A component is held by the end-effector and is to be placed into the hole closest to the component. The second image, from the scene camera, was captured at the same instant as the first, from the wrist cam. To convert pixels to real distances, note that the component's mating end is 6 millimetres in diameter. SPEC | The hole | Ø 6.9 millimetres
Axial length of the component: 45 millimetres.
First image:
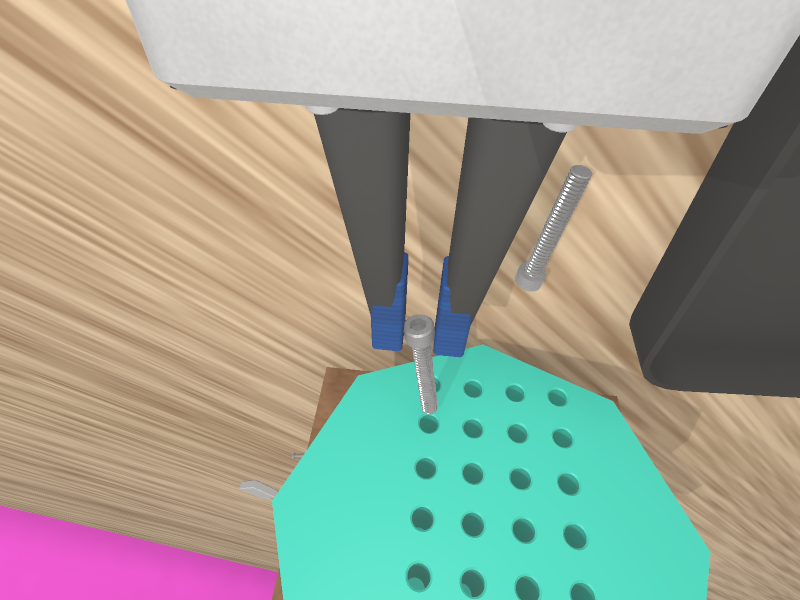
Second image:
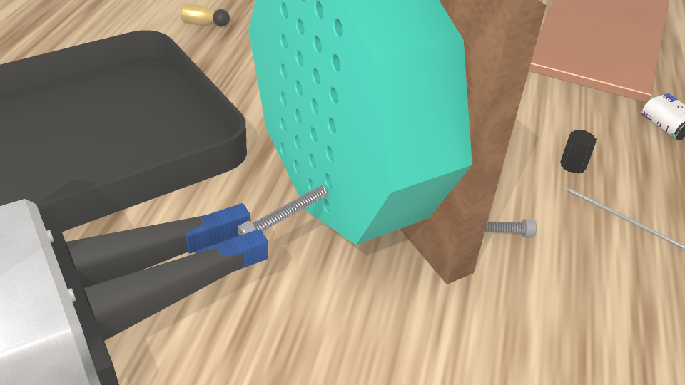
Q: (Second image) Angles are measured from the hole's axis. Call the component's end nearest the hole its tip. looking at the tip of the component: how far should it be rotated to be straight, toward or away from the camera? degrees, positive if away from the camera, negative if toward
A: -2°
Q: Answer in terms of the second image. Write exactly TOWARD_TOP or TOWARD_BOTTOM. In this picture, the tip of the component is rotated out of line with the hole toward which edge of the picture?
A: TOWARD_TOP
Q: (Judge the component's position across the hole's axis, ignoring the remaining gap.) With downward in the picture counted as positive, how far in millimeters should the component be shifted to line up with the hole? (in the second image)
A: -3.7 mm
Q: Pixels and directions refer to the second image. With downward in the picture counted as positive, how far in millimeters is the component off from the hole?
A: +3.7 mm
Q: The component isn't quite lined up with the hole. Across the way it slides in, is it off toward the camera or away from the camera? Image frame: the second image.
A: away
